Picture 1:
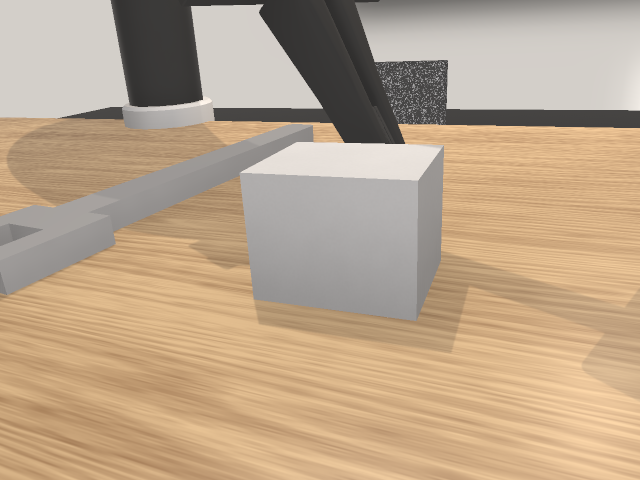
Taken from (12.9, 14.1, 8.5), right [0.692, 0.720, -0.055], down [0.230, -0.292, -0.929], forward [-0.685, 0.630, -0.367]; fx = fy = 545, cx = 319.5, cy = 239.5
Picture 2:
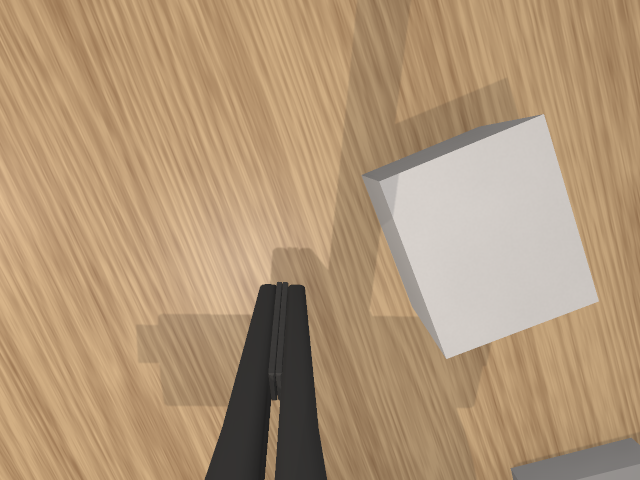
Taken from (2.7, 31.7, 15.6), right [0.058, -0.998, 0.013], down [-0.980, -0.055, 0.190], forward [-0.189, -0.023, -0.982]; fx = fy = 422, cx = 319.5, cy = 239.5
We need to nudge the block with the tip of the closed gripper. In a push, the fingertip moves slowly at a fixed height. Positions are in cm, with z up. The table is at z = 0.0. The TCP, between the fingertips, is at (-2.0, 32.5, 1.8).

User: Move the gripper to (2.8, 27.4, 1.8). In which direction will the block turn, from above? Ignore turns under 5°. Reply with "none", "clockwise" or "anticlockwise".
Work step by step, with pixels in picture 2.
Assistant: The push goes from (283, 296) to (448, 164).
In picture 2, it goes mostly right.
The center of mass is at (464, 229). Projected to the push's height, it's at (460, 228).
The push's line passes above the center of mass.
Pushing right, above the center of mass, turns it clockwise.
Answer: clockwise
